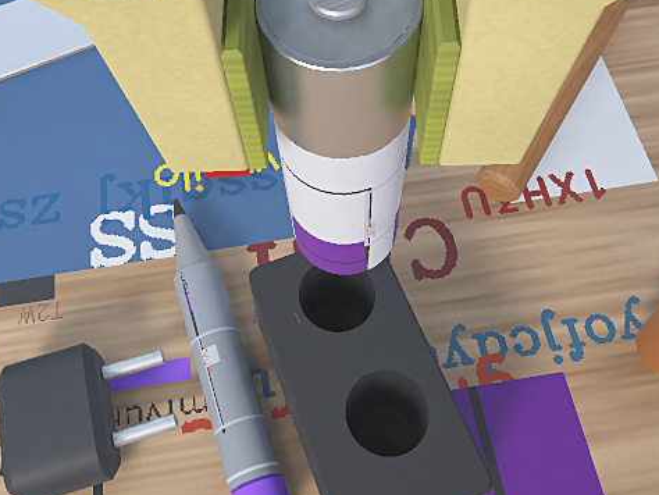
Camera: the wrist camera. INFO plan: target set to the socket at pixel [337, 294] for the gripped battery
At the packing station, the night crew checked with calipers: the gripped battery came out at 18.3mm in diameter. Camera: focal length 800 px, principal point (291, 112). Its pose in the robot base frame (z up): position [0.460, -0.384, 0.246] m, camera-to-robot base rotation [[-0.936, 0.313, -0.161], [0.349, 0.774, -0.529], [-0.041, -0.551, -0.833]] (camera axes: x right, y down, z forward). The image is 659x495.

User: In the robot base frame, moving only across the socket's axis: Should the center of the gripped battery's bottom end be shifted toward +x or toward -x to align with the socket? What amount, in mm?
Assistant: -x, 5 mm

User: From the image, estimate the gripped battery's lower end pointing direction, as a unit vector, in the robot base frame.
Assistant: [-0.05, -0.05, -1.00]

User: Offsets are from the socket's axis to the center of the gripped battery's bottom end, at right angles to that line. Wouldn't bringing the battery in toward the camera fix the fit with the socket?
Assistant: No

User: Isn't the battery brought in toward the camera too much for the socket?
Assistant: Yes

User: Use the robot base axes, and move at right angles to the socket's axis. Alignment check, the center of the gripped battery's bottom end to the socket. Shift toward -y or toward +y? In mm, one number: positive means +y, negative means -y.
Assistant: -16

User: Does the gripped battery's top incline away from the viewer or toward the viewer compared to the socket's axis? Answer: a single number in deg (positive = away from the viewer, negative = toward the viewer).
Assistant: -4

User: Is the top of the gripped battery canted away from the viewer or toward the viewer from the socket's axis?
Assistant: Toward

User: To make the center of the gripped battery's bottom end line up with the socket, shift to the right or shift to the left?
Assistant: Left

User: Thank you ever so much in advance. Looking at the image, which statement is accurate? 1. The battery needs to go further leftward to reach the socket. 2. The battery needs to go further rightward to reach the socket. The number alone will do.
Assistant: 1

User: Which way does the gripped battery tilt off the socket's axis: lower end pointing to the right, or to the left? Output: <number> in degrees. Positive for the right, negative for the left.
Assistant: +1

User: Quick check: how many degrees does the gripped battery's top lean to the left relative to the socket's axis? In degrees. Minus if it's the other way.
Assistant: +1

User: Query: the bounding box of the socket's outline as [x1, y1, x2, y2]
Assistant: [298, 258, 375, 332]

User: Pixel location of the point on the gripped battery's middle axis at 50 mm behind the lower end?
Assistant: (340, 73)

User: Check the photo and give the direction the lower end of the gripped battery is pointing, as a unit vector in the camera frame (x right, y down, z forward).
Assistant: [0.07, 0.50, 0.86]

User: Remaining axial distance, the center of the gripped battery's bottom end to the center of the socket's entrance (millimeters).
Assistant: 78 mm

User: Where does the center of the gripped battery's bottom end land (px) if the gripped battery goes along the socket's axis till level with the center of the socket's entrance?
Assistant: (340, 355)

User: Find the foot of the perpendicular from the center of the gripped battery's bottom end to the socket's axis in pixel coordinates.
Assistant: (339, 145)
